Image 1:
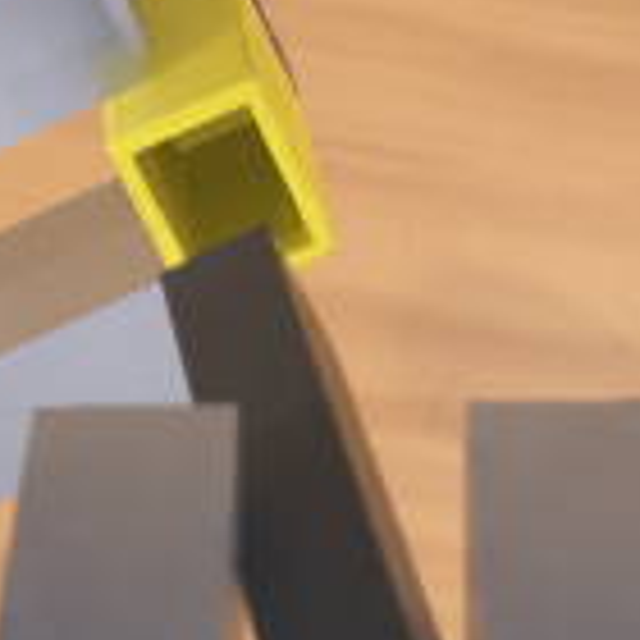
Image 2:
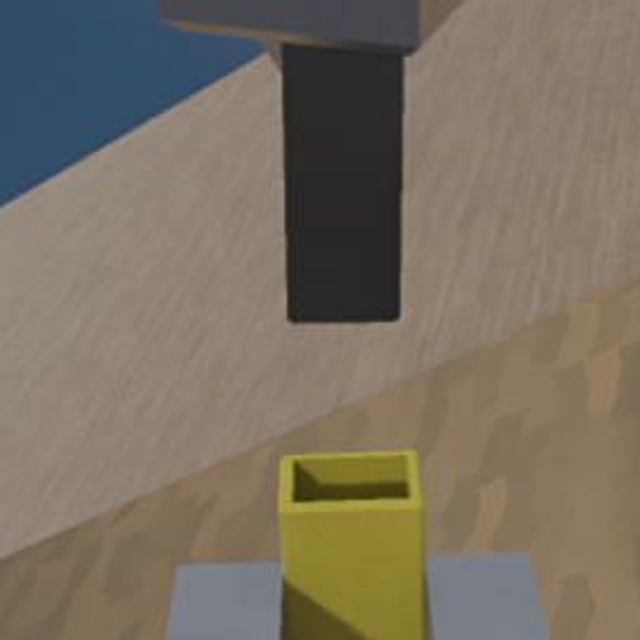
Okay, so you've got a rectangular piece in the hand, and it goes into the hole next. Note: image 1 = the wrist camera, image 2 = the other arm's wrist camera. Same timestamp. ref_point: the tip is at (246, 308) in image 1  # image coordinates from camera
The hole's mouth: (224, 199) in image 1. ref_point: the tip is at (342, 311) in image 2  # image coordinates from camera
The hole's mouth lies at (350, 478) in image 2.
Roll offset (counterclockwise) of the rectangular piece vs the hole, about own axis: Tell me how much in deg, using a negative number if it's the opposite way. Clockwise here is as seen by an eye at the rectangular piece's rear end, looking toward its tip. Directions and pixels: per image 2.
2
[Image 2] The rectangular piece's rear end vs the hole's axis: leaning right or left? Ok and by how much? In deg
Right, 2 deg
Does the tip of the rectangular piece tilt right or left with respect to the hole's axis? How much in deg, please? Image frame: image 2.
Left, 2 deg
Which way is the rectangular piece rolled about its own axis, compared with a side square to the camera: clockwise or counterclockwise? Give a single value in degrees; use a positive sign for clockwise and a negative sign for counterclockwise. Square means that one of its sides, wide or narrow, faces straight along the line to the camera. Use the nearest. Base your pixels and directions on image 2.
-2
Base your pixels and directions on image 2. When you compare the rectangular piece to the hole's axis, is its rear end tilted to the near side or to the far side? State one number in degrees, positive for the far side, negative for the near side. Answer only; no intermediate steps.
3
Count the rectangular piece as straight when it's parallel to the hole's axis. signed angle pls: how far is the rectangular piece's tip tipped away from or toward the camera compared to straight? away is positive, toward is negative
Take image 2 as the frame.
-3°
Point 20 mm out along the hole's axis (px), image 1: (245, 314)
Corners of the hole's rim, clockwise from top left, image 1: (130, 154), (247, 102), (316, 243), (201, 293)
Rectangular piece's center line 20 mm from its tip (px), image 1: (290, 447)
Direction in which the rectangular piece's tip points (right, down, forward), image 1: [-0.20, -0.42, 0.89]
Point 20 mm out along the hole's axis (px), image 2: (344, 308)
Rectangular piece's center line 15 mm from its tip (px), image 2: (341, 167)
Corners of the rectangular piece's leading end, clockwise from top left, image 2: (293, 300), (388, 299), (393, 322), (294, 324)
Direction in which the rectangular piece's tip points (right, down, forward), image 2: [-0.01, 0.88, 0.47]
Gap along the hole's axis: 2.0 cm
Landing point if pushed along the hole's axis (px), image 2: (348, 477)
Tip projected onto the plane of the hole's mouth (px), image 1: (226, 195)
